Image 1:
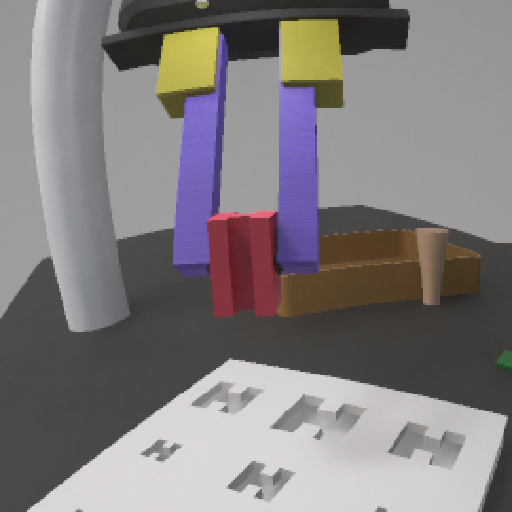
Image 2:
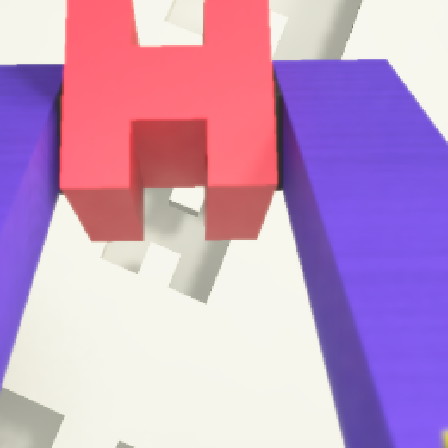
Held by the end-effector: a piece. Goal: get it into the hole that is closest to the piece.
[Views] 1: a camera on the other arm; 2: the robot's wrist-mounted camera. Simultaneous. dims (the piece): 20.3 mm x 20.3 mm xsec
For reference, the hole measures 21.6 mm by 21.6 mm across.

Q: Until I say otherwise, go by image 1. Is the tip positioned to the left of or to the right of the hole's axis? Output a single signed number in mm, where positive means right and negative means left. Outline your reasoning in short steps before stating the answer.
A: Tip at (249, 307), hole at (260, 480)
Gap along the axis ≈ 73.5 mm
Pushed straight in, it lands at (268, 472)
Its miss has a component of 8.0 px right
Scale that way ≈ 2.35 px/mm
Offset = 8.0 / 2.35 = 3.4 mm
=> 3.4
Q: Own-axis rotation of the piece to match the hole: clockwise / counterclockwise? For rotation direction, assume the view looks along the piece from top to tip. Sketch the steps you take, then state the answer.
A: Across its tip, its midline runs from (221, 307) to (278, 307)
Matched to the hole, that would run from (226, 304) to (274, 310)
So it's rolled about 23° counterclockwise
=> Clockwise
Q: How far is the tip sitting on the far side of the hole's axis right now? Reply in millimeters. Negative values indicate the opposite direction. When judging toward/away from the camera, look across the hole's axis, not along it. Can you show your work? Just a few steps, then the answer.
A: Tip at (249, 307), hole at (260, 480)
Gap along the axis ≈ 73.5 mm
Pushed straight in, it lands at (268, 472)
Its miss has a component of 6.5 px to the far side
Scale that way ≈ 1.41 px/mm
Offset = 6.5 / 1.41 = 4.6 mm
=> 4.6
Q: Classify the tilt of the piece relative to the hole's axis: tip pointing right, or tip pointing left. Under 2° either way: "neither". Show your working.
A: Tip at (249, 307)
30 mm back along its center line: (243, 224)
If it were straight, that would be at (239, 225)
The difference has a component of 4.4 px right
At about 3.0 px/mm, that's 4.4 / 3.0 = 1.5 mm
Its top leans asin(1.5 / 30) = 3° that way, so its tip points left
=> Left
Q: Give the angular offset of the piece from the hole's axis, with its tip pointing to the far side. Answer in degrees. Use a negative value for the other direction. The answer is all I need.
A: -1
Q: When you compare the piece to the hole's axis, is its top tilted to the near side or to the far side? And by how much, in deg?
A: 1° to the far side
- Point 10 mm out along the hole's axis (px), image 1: (258, 460)
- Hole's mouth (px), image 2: (175, 226)
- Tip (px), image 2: (173, 158)
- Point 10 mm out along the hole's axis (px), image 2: (176, 216)
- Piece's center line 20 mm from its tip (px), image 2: (170, 116)
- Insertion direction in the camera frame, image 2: [-0.04, 0.42, 0.91]
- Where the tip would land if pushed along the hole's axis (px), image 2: (162, 254)
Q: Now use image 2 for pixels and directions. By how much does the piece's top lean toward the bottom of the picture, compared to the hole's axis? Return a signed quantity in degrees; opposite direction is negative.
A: 1
